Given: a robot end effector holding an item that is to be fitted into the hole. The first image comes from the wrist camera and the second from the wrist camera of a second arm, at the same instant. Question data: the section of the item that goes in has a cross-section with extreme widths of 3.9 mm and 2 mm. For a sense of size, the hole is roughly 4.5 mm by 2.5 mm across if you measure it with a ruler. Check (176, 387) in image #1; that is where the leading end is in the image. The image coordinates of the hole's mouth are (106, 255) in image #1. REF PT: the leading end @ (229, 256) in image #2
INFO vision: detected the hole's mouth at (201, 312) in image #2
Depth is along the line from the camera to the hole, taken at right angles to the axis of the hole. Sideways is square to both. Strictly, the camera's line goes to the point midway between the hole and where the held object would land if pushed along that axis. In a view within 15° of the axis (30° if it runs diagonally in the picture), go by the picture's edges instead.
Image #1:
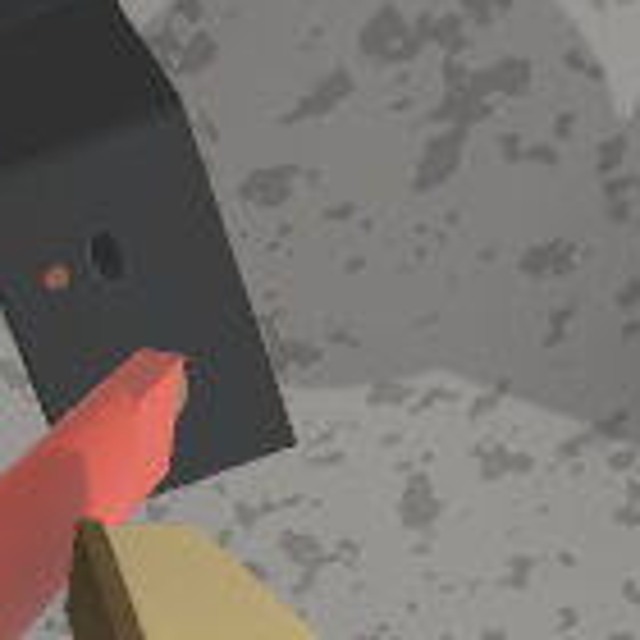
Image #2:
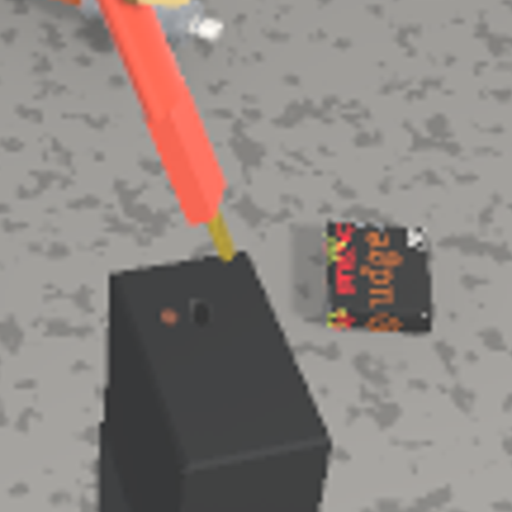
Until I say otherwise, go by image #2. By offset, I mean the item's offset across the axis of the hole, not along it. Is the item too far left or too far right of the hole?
right
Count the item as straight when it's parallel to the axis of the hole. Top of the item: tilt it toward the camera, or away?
Toward
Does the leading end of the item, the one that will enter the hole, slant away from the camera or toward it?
toward
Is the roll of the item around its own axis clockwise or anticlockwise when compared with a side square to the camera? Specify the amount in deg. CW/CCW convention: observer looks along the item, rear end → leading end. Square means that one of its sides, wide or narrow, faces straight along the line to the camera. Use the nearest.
Unclear from this view: probably between 34° clockwise and 16° anticlockwise. A closer look or another angle would help.
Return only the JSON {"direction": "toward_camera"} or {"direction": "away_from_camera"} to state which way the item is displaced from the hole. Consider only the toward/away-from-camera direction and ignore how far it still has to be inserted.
{"direction": "toward_camera"}
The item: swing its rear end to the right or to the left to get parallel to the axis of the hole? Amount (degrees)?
25° right
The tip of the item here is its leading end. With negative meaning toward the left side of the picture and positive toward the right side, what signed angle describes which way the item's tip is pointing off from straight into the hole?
+25°
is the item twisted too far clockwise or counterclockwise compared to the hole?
clockwise
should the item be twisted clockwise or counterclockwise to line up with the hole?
counterclockwise
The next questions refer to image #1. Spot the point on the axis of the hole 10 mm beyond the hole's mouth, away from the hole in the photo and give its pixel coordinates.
(131, 309)
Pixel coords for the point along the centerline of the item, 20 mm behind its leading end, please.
(110, 455)
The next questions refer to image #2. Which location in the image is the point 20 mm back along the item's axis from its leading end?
(169, 111)
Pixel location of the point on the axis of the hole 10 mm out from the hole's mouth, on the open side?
(206, 257)
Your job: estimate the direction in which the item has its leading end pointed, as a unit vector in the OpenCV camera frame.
[0.36, 0.80, 0.49]
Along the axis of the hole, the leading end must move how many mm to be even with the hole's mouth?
14.8 mm
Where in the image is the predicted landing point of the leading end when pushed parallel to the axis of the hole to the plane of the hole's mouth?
(220, 339)
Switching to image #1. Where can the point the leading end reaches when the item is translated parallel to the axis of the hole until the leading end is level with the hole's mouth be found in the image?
(136, 302)
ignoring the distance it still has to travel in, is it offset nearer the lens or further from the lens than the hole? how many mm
further from the lens, 5.0 mm
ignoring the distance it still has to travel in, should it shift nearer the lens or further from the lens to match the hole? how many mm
nearer the lens, 5.0 mm
